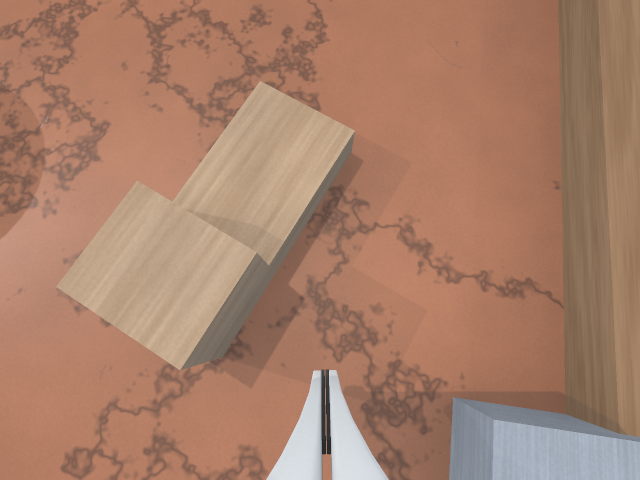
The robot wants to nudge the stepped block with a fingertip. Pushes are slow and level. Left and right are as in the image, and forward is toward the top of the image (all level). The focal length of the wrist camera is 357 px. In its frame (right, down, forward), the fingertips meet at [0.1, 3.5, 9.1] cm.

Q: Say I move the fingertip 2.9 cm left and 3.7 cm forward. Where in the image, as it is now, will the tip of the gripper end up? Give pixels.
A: [222, 236]

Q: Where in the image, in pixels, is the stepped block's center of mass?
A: [222, 232]

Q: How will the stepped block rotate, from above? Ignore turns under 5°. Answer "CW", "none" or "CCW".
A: none

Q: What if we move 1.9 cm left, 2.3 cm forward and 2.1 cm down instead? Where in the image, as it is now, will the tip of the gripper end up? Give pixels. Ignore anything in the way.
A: [265, 292]

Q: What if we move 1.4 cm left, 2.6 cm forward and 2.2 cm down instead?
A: [282, 284]
